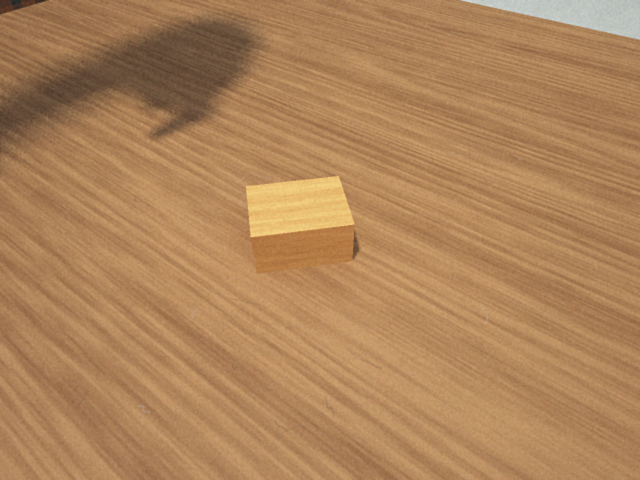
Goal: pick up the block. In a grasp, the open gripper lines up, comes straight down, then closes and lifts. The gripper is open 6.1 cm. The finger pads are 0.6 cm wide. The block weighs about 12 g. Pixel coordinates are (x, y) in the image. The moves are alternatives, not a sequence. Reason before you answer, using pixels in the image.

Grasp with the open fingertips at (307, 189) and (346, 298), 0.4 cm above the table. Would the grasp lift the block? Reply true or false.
Way in: clear.
The fingers overlap it by 1.6 cm from their tips.
Width at the pads: 2.9 cm
Once gripped, the pads press on it about 5° from head-on.
Weight: about 12 g
Center of mass: (298, 223), 0.9 cm horizontally from the middle of where it's gripped
The pads can hold that.
Answer: true

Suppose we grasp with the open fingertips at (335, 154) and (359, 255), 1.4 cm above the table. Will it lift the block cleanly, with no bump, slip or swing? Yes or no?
Way in: clear.
The fingers overlap it by 0.5 cm from their tips.
They only catch its edge, so the first finger pushes it aside.
Answer: No
